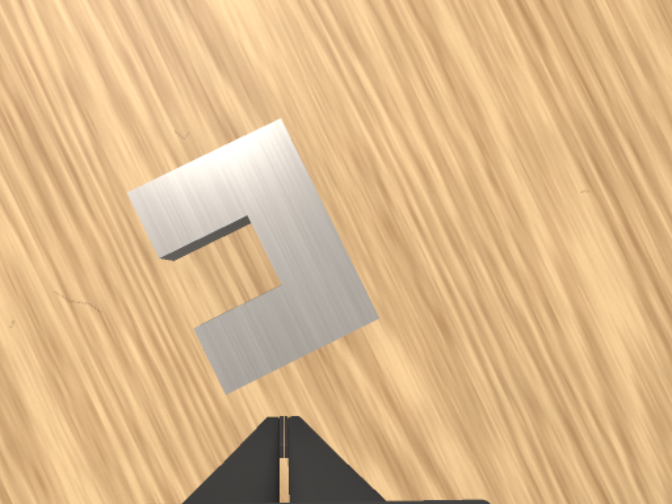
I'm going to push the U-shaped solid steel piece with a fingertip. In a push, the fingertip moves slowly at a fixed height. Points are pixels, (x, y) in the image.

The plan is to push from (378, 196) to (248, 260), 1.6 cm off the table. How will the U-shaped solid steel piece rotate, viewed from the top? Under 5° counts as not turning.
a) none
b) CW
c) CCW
a
